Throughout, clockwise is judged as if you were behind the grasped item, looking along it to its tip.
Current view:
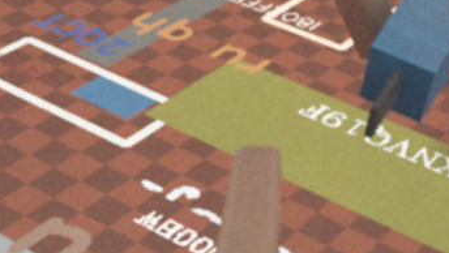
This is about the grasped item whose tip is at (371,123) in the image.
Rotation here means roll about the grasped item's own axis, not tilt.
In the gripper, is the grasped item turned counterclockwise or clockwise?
counterclockwise
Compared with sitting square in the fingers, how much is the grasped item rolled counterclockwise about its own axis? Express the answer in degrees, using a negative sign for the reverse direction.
28
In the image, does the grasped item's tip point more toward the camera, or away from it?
toward
